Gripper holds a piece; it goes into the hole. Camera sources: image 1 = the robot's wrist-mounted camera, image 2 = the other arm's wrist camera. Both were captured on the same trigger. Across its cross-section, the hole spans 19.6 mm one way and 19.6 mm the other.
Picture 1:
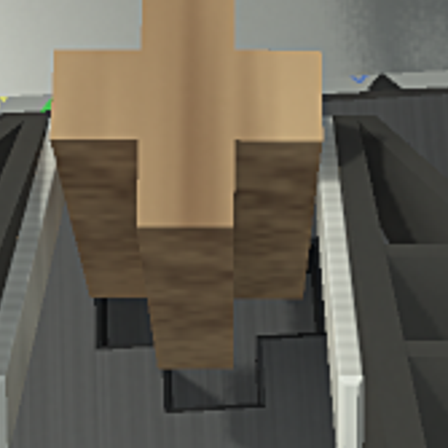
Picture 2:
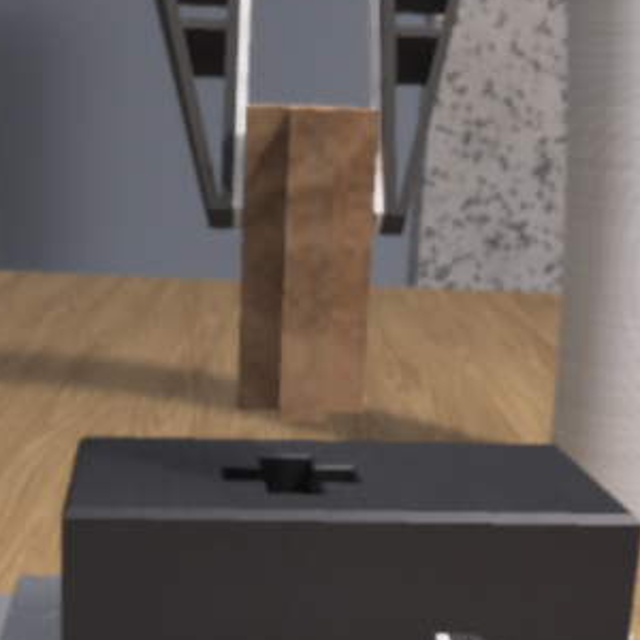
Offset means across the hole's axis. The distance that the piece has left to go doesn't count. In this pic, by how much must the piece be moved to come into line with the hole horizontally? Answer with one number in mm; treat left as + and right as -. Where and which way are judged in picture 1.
-1 mm
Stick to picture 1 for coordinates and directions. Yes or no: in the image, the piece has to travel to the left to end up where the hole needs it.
No
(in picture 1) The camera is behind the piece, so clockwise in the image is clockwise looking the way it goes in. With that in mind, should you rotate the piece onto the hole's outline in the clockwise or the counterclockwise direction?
Rotate it in the counterclockwise direction.
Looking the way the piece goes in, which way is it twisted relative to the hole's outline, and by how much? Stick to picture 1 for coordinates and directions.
Clockwise, 4°
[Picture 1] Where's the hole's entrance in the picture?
(209, 293)
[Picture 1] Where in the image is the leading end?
(196, 261)
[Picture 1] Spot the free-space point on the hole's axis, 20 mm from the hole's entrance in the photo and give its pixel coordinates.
(204, 234)
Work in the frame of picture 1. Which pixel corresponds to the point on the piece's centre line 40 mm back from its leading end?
(187, 104)
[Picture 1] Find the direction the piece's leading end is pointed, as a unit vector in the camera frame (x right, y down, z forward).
[-0.01, 0.46, 0.89]
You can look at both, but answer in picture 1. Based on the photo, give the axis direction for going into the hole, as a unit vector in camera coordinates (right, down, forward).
[0.00, 0.45, 0.89]
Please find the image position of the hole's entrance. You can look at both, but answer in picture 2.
(289, 473)
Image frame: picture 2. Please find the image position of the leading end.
(298, 405)
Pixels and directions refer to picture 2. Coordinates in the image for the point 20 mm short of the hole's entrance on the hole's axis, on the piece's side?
(295, 339)
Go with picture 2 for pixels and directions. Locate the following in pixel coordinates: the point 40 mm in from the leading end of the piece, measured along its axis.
(310, 122)
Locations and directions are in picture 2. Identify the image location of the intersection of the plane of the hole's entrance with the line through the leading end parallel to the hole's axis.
(295, 473)
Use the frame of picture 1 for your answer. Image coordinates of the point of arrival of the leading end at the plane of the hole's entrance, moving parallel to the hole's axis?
(199, 290)
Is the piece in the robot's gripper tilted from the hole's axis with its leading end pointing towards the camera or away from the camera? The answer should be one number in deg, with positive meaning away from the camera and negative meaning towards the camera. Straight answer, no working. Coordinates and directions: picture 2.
1
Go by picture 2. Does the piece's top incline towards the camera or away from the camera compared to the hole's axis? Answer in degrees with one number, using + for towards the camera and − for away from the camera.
1
